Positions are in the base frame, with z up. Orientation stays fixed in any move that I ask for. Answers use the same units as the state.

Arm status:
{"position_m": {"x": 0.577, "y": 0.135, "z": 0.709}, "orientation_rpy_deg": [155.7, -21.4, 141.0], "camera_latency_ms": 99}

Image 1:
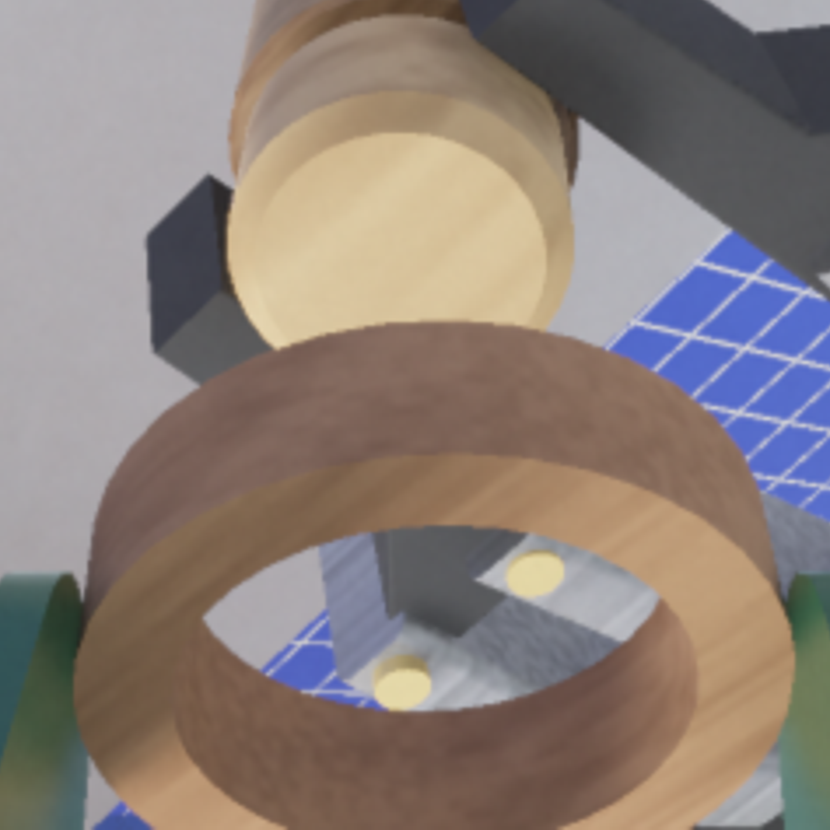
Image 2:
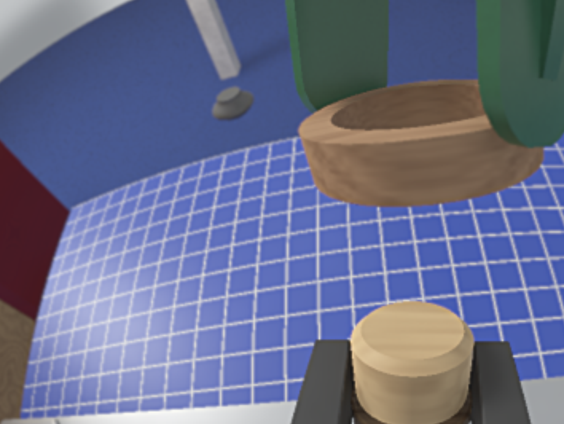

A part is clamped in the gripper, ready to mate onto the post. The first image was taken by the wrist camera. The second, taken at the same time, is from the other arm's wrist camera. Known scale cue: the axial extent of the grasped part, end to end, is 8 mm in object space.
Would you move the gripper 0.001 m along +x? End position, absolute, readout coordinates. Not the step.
{"x": 0.578, "y": 0.135, "z": 0.709}
